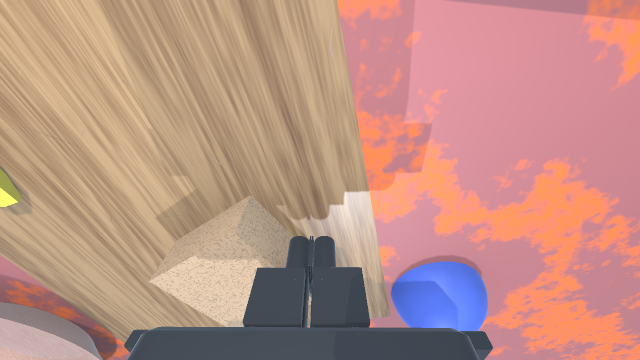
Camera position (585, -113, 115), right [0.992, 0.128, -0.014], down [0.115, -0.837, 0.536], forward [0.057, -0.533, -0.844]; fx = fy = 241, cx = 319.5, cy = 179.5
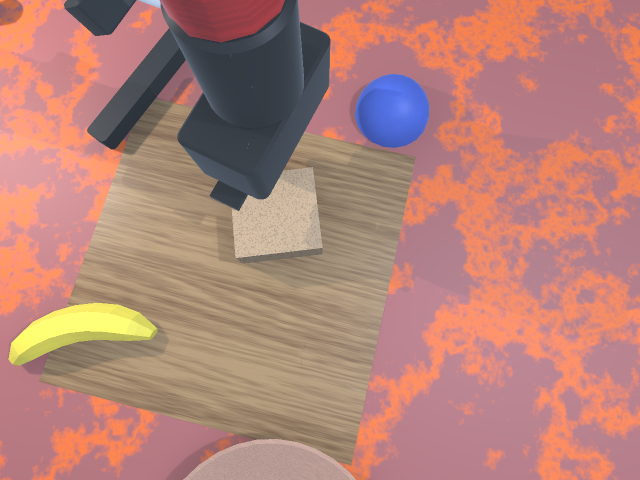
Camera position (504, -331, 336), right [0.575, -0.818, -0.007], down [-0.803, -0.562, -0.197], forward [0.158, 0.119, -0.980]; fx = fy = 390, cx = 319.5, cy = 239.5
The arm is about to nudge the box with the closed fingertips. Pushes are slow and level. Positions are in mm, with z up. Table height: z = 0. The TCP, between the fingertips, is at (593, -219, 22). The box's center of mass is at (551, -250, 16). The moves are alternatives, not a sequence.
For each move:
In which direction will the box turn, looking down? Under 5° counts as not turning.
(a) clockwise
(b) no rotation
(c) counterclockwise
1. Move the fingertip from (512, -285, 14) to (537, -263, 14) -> b
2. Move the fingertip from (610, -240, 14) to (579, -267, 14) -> a
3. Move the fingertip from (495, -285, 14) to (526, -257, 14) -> a
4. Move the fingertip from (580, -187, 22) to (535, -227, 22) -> c
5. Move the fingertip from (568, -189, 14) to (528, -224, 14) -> c
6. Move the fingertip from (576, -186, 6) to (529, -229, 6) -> c
